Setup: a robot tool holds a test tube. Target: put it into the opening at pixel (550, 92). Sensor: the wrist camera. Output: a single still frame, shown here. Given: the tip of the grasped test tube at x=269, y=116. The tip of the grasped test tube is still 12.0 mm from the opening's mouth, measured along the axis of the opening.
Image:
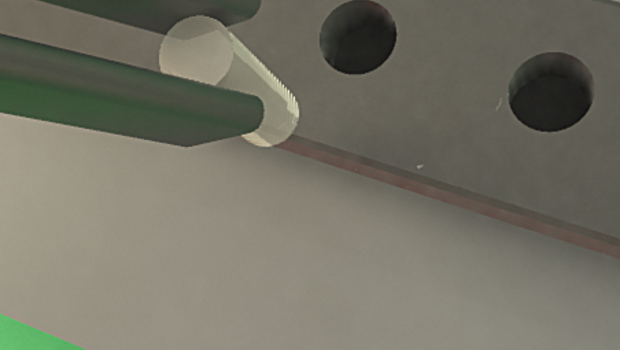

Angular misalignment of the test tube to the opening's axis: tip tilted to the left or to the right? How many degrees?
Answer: 3° right

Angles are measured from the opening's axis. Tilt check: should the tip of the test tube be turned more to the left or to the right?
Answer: left
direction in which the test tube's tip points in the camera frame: [0.39, 0.07, 0.92]

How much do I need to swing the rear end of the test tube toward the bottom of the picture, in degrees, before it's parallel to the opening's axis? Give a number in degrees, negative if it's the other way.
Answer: 2

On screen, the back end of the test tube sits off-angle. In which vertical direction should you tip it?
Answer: Down
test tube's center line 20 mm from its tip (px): x=230, y=83
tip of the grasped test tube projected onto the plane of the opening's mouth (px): x=285, y=131
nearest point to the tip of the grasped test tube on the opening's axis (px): x=553, y=73

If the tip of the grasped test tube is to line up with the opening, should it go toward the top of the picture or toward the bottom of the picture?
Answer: up

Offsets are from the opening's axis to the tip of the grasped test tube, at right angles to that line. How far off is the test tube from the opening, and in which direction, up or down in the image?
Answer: 3.2 mm down
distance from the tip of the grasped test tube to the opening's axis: 38.5 mm
